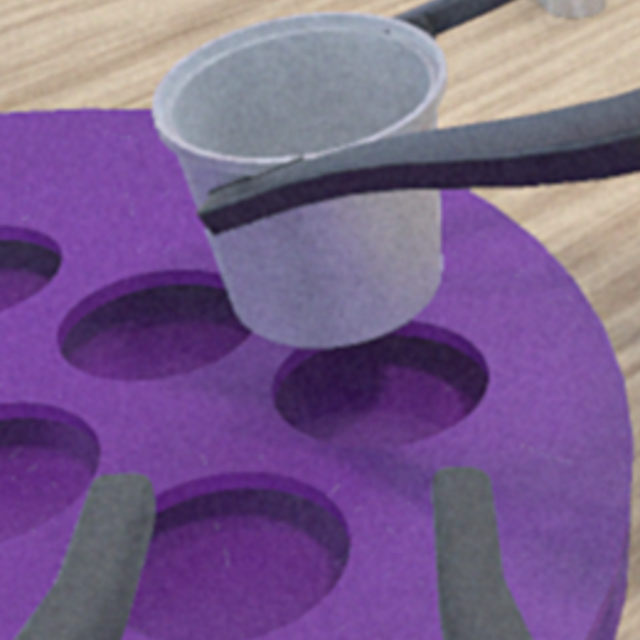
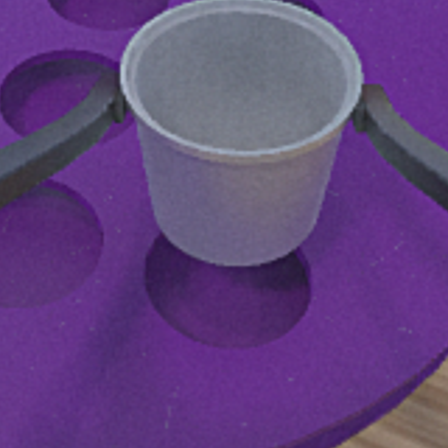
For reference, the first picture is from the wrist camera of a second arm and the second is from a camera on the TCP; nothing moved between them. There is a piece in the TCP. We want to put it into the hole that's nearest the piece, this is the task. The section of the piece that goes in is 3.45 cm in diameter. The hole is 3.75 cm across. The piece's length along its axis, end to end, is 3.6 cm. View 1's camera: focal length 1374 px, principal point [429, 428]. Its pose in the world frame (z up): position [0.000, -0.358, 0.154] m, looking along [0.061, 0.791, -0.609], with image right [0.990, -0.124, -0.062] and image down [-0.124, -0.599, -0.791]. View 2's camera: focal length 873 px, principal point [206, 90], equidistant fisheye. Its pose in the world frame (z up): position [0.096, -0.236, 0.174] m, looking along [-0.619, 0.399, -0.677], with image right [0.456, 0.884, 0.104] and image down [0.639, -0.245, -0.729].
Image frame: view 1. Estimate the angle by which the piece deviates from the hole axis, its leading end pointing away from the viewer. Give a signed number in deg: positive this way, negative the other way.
5
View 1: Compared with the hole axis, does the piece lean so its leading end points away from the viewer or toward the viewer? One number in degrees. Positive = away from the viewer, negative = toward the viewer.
5
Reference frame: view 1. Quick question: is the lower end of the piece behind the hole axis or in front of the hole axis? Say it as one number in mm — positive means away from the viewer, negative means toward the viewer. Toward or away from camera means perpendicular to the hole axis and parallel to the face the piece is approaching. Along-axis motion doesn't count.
2
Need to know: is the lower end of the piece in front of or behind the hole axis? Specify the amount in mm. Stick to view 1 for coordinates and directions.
Behind, 2 mm
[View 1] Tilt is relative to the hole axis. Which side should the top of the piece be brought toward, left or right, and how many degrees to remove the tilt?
Right, 3°
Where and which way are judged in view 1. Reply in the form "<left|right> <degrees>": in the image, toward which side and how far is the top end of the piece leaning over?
left 3
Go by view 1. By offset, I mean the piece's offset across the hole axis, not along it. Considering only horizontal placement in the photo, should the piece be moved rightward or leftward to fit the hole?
It should be moved rightward.
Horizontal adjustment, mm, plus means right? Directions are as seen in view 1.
5 mm
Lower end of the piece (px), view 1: [336, 279]
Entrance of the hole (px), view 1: [380, 379]
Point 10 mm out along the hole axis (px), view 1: [375, 330]
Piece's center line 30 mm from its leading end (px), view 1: [305, 116]
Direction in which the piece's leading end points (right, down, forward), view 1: [0.11, 0.73, 0.68]
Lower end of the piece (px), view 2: [236, 199]
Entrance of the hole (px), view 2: [228, 275]
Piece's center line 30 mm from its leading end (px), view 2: [240, 91]
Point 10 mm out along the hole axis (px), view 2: [234, 248]
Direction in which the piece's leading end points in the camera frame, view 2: [0.00, 0.74, 0.67]
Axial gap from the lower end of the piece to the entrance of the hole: 20 mm
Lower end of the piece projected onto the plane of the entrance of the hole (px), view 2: [224, 254]
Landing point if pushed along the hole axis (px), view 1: [348, 377]
